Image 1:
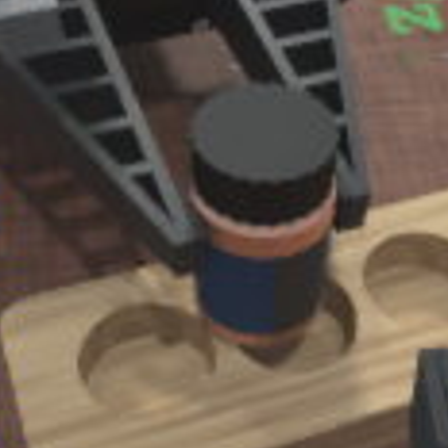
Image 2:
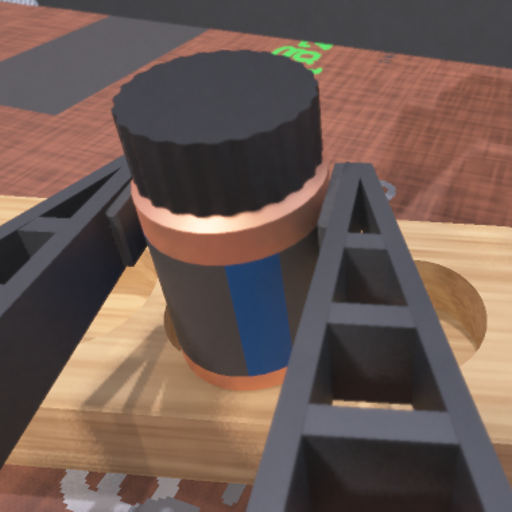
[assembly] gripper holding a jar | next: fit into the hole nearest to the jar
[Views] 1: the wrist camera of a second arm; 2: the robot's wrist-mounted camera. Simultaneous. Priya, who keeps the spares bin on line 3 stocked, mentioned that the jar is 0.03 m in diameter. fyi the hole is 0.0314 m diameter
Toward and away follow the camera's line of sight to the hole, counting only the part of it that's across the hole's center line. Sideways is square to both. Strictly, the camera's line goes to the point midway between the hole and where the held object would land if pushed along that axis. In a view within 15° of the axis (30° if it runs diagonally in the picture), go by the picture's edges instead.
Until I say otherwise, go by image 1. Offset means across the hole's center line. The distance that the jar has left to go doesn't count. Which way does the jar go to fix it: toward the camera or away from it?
Toward the camera, 3.4 mm.
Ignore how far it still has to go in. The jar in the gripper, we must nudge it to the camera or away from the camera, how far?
To the camera, 3.4 mm.
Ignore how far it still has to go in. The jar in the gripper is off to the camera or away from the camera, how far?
Away from the camera, 3.4 mm.
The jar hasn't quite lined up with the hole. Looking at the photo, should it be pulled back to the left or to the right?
It should be pulled back to the right.
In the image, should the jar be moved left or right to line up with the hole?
Right
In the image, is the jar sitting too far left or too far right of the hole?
Left
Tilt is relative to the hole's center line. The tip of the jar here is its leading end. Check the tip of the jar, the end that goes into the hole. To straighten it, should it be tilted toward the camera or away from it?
Away from it
